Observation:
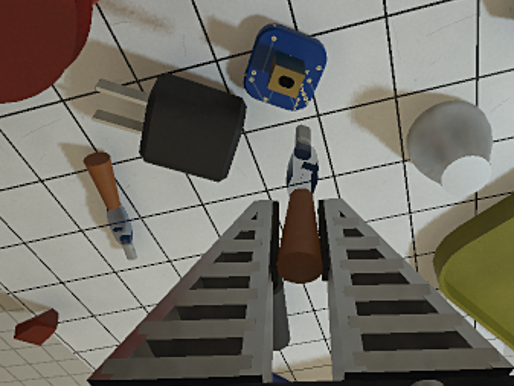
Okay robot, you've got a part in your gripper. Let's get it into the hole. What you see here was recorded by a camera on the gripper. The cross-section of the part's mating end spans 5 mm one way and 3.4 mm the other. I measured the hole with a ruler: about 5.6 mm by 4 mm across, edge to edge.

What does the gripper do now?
Tilt the part's rear end 2° to the right, pivoting on its tip. Move the part 5.3 mm to the left and 7.6 mm toward the viewer. Then guide it straight in.
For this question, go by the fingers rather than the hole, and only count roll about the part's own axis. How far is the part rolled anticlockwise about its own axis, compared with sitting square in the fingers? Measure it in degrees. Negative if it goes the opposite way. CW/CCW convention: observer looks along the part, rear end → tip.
-20
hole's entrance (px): (286, 82)
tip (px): (303, 129)
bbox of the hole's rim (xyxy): [278, 75, 294, 88]
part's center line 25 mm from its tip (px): (302, 175)
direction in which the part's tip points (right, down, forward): [0.01, -0.66, 0.75]
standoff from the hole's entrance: 18.6 mm
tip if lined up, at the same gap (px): (286, 108)
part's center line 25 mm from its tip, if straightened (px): (305, 176)
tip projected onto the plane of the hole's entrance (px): (302, 102)
